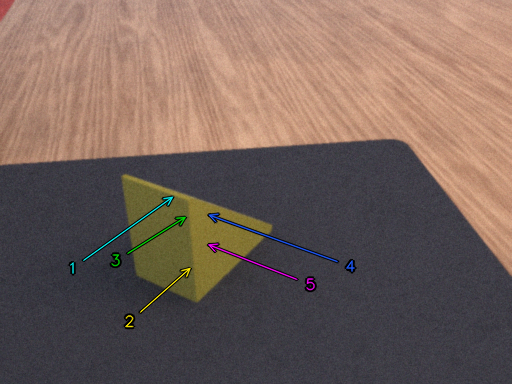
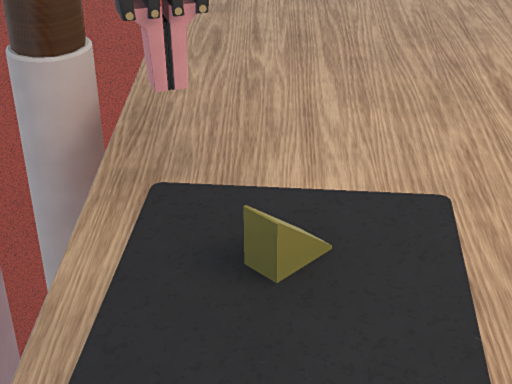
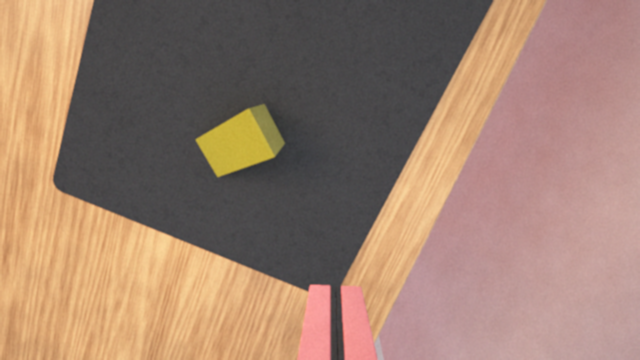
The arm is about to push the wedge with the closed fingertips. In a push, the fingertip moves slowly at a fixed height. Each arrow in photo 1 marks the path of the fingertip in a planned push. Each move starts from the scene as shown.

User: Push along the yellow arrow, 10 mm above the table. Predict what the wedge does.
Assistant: It slides, and turns counterclockwise by about 15° (seen from above).

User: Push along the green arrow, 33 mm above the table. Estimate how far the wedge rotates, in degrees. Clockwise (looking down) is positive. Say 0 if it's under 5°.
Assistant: -9
